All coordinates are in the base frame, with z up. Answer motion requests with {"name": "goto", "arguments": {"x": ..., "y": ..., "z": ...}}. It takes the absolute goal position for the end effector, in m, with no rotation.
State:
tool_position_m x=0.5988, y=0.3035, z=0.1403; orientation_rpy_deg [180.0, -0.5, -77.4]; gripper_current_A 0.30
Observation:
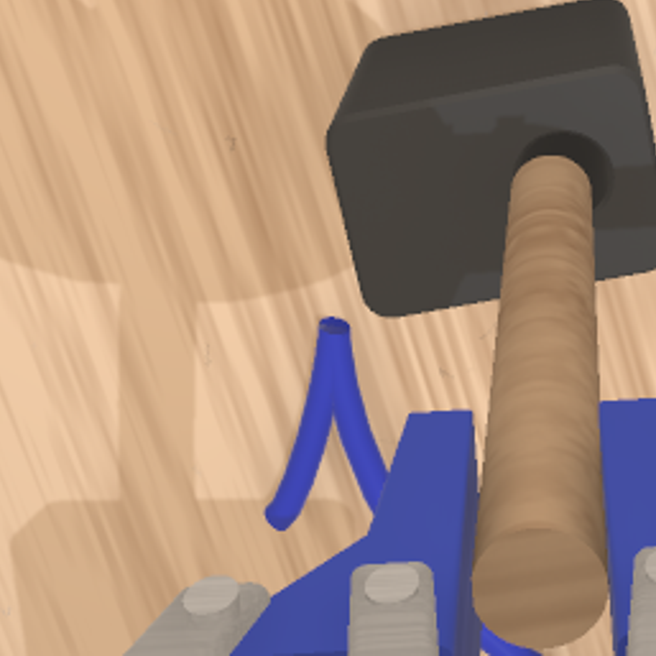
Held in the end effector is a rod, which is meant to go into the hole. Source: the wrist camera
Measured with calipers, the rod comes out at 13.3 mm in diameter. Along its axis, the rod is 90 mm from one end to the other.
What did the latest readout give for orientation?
[180.0, -0.5, -77.4]

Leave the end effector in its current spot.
{"name": "goto", "arguments": {"x": 0.5988, "y": 0.3035, "z": 0.1403}}
